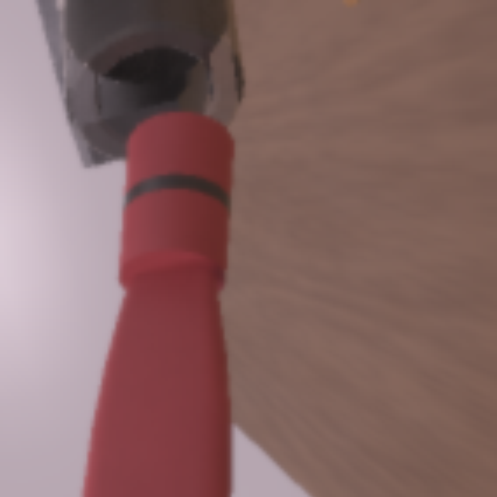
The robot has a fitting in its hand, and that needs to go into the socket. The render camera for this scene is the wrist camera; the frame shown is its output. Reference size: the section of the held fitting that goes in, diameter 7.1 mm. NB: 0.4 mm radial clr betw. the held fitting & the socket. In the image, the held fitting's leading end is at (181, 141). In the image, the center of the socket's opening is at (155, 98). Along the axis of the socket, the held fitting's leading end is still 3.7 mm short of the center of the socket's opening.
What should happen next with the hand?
Swing the fitting's back end 9 degrees to the right and 14 degrees nearer to the camera, pivoting on its tip. Shift the fitting 1.4 mm to the left and 0.7 mm nearer to the camera. Then slide it straight in.

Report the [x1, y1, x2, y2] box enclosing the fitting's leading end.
[128, 110, 234, 171]

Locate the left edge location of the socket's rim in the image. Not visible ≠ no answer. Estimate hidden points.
(97, 108)

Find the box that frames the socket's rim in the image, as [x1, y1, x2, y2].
[97, 51, 213, 143]

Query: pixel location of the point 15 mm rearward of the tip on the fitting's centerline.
(167, 343)

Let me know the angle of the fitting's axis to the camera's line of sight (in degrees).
57

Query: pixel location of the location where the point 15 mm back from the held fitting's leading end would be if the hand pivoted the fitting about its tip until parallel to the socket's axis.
(200, 307)

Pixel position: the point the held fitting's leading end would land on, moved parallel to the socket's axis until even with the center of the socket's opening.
(177, 103)
